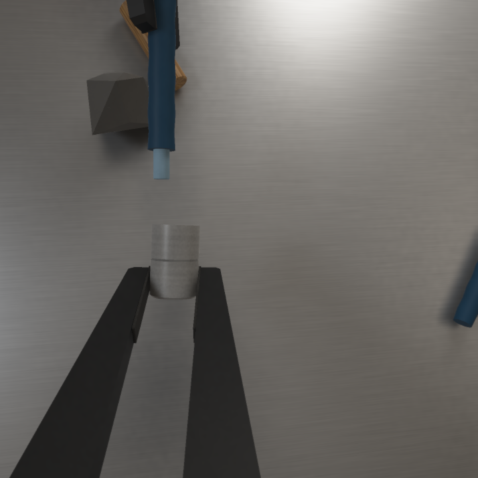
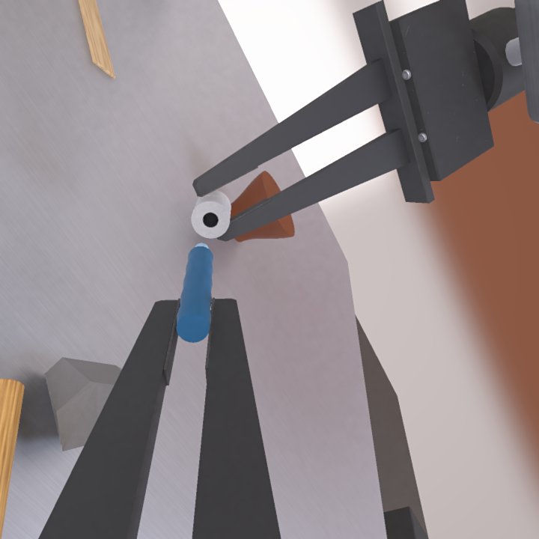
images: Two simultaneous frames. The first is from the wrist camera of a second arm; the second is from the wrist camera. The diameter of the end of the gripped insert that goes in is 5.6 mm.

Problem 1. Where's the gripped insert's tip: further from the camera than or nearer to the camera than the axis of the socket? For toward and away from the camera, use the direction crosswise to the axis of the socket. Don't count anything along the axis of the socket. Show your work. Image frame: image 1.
Image 1: leading end at (161, 179), socket at (176, 225)
Image 2: leading end at (201, 249), socket at (210, 220)
Let g be the gap along the axis, d the offset away from image 1's camera, and s the offset to the right in image 1
s ≈ -5.4 mm
In image 1 it looks 15.8 mm out along the axis: 1.0 g - 0.01 d = 15.8
In image 2 it looks -0.8 mm across the axis (right is positive): -0.72 d - 0.69 s = -0.8
Solving: g = 15.9 mm, d = 6.3 mm
Answer: further

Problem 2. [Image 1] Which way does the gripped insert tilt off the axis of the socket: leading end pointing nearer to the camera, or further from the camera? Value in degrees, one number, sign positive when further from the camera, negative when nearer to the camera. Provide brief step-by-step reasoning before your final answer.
Leading end at (161, 179)
50 mm back along its center line: (162, 31)
If it were straight, that would be at (165, 34)
The difference has a component of 2.3 px nearer to the camera
At about 1.31 px/mm, that's 2.3 / 1.31 = 1.8 mm
Its rear end leans asin(1.8 / 50) = 2° that way, so its leading end points further from the camera
Answer: +2

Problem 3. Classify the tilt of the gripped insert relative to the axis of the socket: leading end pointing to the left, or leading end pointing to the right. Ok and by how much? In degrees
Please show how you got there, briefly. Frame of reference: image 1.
Leading end at (161, 179)
50 mm back along its center line: (162, 31)
If it were straight, that would be at (165, 34)
The difference has a component of 3.8 px to the left
At about 2.97 px/mm, that's 3.8 / 2.97 = 1.3 mm
Its rear end leans asin(1.3 / 50) = 1° that way, so its leading end points to the right
Answer: right, 1°
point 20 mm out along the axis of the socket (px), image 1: (177, 165)
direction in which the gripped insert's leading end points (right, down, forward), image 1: [-0.01, 1.00, 0.06]
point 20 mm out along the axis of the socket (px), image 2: (207, 233)
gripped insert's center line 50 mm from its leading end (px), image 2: (195, 303)
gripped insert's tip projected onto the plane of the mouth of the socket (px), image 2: (204, 237)
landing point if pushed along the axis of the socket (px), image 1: (160, 224)

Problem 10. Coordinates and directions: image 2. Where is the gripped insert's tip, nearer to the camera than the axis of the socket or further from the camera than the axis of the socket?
further

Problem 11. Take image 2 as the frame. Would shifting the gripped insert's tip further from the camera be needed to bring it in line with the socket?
no
